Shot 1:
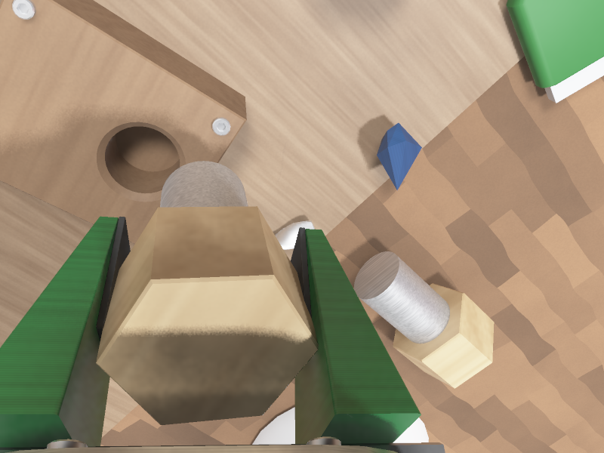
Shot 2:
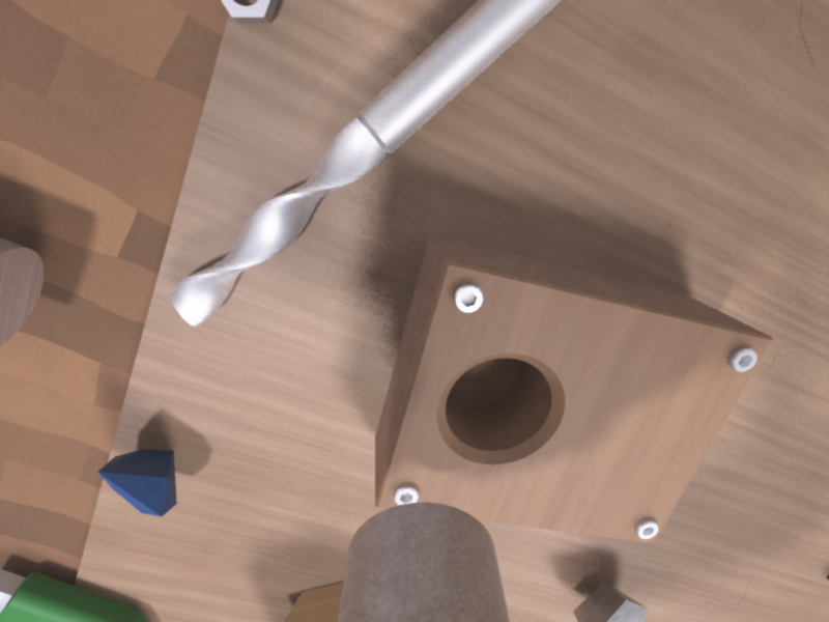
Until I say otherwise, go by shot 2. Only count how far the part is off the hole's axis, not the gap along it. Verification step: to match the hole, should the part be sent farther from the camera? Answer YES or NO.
NO
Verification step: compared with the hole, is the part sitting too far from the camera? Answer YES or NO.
YES
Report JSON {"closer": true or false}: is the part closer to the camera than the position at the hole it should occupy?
{"closer": false}
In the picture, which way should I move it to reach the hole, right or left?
right
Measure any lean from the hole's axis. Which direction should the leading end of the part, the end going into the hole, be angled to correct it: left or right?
left
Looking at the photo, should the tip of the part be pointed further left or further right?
It should be pointed further left.
